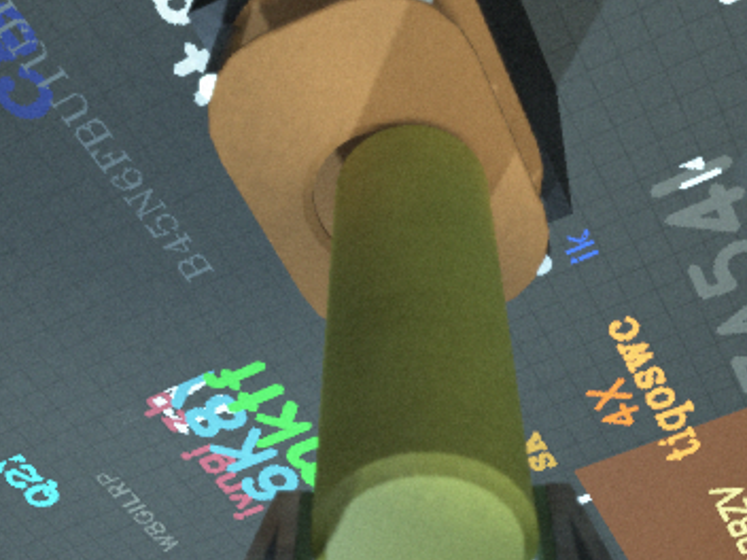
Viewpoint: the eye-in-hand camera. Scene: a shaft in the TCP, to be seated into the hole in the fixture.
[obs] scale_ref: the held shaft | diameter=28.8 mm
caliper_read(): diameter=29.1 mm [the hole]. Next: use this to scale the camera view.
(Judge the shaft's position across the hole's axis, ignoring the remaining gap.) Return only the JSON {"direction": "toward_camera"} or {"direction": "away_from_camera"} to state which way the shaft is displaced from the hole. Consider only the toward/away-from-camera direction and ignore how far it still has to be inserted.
{"direction": "toward_camera"}

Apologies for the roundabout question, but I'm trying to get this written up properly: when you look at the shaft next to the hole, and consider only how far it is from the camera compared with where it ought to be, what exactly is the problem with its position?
It's too close to the camera

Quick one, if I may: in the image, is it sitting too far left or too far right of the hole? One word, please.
right

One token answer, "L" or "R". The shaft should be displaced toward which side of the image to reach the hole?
L

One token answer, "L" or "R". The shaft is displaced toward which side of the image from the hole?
R

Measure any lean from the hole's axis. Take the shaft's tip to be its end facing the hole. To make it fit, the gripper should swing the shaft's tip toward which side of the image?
Right

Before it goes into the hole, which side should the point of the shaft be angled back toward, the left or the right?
It should be angled back toward the right.

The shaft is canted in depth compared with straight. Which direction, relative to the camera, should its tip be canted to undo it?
Toward the camera

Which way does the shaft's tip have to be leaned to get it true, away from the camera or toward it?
Toward

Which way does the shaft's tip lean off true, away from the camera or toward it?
Away
